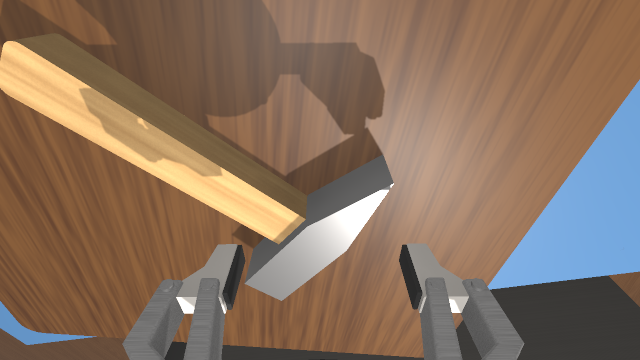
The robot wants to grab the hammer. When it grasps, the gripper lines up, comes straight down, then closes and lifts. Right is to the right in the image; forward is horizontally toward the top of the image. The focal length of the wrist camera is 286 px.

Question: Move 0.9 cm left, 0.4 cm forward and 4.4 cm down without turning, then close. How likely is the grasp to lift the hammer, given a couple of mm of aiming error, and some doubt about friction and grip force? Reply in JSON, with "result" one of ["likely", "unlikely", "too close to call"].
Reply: {"result": "unlikely"}
